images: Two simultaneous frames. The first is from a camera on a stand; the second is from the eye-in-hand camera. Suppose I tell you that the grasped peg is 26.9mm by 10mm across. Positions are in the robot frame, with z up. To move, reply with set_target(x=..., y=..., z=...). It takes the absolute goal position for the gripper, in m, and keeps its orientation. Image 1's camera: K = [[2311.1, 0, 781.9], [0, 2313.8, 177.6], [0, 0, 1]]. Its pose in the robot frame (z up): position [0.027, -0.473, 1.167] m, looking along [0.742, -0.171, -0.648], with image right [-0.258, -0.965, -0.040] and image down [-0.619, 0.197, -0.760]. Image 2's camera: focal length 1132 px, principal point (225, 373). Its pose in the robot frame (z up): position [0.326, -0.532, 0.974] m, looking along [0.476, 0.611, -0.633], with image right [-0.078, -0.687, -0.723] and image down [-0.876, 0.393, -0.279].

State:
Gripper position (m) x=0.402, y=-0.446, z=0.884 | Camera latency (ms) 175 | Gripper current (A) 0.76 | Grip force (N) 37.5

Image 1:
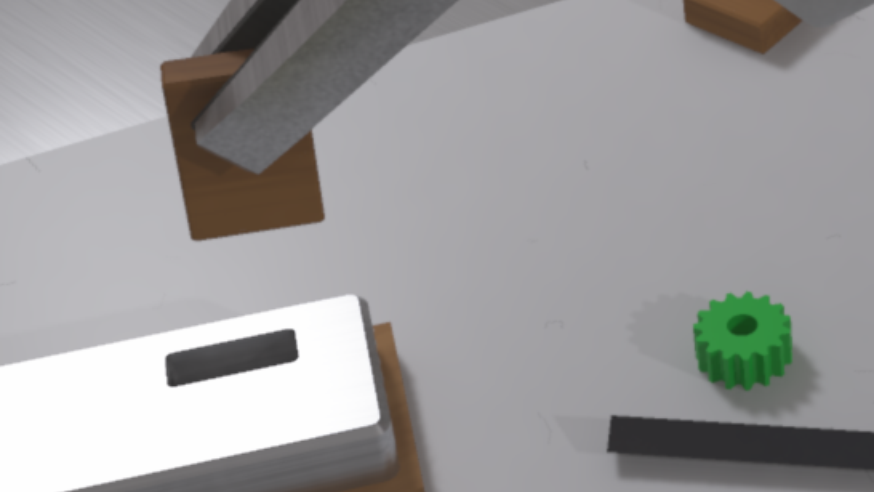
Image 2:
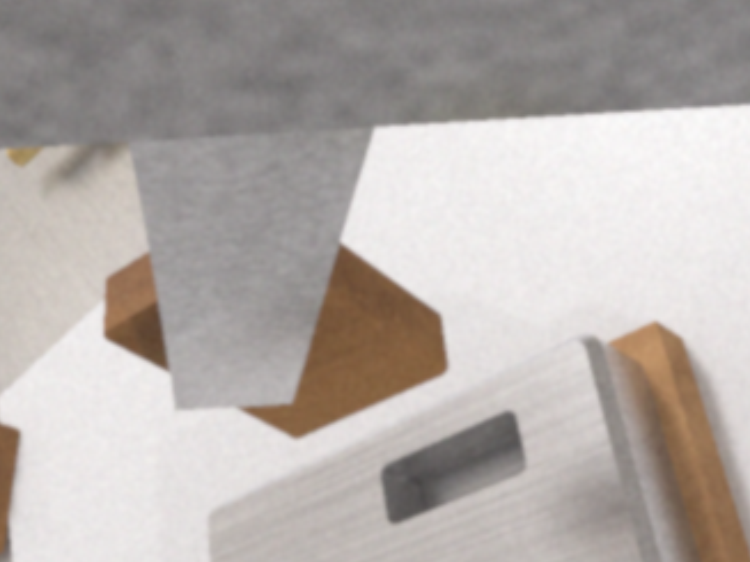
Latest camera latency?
175 ms
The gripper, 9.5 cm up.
set_target(x=0.402, y=-0.446, z=0.979)
